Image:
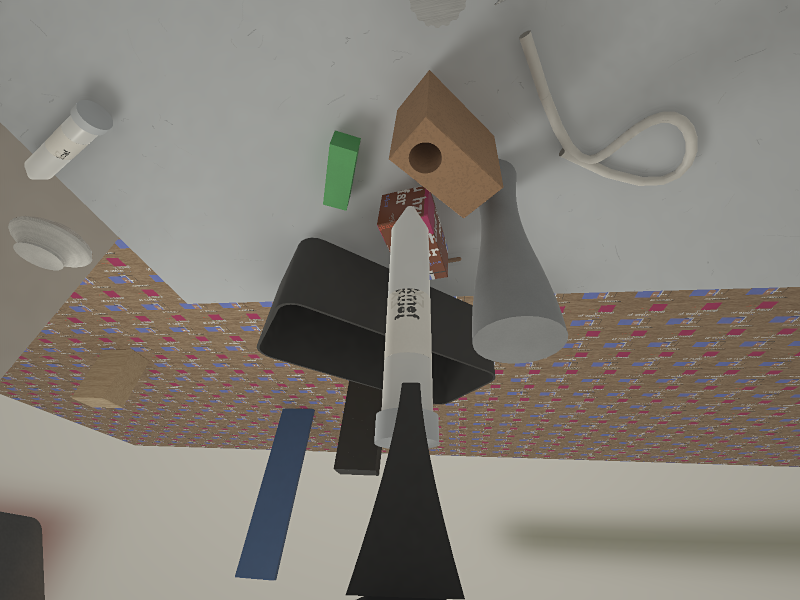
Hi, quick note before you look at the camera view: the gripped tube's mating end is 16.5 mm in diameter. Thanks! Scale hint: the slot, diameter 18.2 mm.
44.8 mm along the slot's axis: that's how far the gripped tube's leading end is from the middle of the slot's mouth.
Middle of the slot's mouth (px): (425, 158)
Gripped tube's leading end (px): (410, 209)
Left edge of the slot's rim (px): (408, 157)
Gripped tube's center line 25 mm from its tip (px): (409, 249)
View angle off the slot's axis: 30 degrees
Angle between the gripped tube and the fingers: 5 degrees
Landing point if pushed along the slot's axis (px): (415, 157)
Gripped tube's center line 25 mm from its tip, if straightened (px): (407, 246)

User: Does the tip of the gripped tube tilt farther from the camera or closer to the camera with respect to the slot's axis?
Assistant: Closer

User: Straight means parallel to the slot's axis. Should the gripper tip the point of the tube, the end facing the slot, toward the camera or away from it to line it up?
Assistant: Away from it

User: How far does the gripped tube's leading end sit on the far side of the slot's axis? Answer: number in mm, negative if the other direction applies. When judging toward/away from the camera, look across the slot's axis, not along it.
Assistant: -0.1
